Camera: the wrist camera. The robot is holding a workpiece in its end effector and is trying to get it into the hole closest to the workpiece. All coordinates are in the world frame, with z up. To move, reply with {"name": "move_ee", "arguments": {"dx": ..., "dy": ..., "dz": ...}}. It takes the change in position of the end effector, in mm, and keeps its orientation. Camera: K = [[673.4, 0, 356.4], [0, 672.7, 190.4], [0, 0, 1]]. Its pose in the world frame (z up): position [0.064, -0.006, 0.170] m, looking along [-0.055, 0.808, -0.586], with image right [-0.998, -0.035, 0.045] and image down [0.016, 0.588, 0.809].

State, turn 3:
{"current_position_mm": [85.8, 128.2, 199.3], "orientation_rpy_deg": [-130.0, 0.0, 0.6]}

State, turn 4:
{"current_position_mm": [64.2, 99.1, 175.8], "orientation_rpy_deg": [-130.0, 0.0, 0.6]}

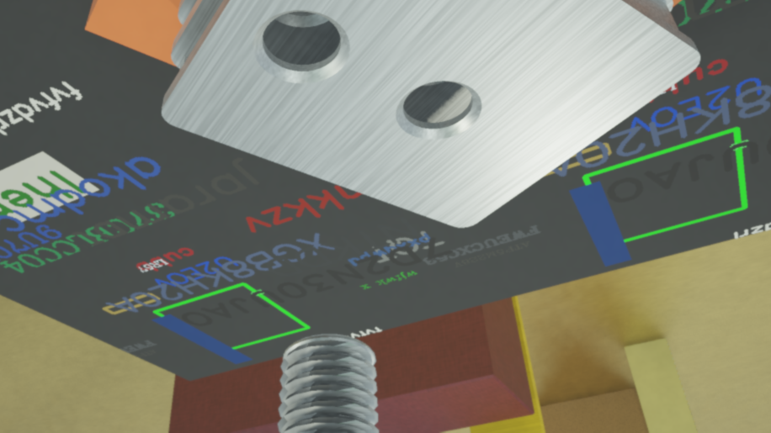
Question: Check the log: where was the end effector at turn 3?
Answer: [85.8, 128.2, 199.3]
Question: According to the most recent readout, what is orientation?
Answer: [-130.0, 0.0, 0.6]
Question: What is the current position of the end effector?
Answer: [64.2, 99.1, 175.8]
